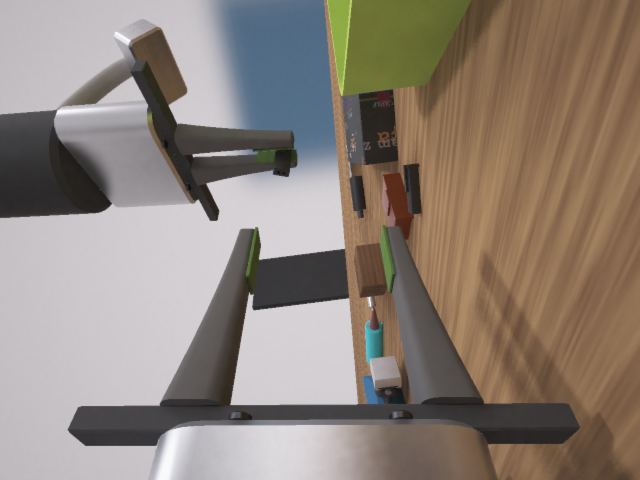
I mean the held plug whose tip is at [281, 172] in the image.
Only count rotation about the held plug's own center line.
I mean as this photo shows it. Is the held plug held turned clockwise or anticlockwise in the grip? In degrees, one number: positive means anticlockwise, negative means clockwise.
-18.5
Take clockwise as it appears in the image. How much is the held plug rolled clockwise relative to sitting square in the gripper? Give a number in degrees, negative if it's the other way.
18.5
